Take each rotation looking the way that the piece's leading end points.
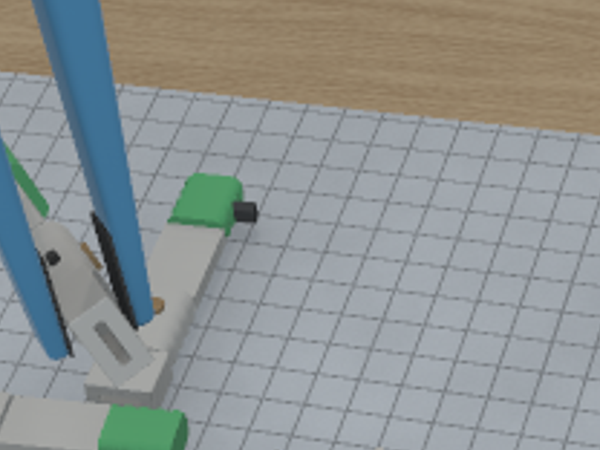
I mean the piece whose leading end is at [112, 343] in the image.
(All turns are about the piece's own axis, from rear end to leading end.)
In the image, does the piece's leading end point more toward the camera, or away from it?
Toward

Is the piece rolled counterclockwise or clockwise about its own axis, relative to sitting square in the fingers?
Clockwise

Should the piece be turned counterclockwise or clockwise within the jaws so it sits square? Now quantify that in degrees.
17° counterclockwise
